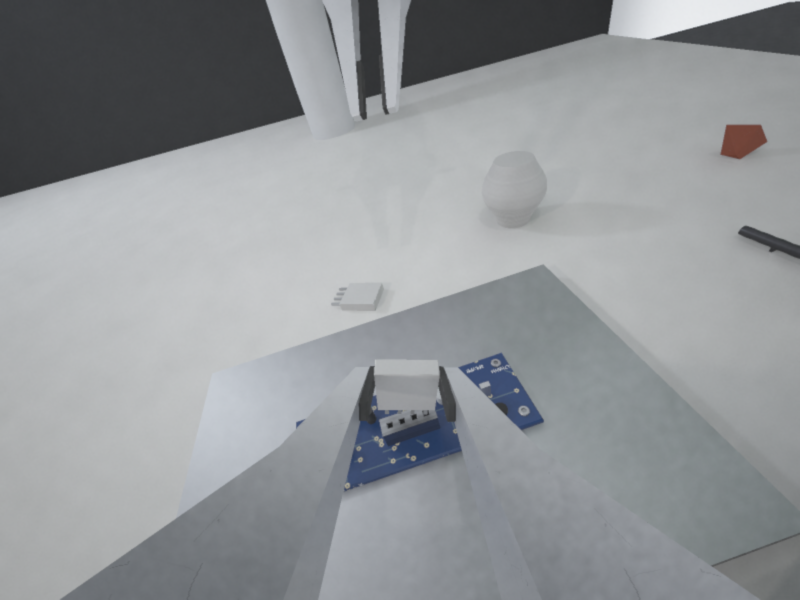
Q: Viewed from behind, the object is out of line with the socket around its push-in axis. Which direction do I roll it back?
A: Counterclockwise

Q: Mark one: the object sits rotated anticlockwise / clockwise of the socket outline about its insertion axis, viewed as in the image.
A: clockwise

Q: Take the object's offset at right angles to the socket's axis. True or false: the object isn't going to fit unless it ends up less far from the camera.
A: True

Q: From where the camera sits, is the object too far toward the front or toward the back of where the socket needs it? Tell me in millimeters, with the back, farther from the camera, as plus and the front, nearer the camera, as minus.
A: +1.7 mm

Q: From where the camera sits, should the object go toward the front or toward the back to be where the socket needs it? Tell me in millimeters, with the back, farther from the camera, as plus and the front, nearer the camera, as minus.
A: -1.7 mm

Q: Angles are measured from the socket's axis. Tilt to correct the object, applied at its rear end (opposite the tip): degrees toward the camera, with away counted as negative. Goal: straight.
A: -7°

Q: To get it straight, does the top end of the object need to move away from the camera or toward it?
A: Away

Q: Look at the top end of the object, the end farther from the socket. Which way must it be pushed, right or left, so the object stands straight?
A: Left

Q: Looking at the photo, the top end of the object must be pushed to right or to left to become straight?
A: left
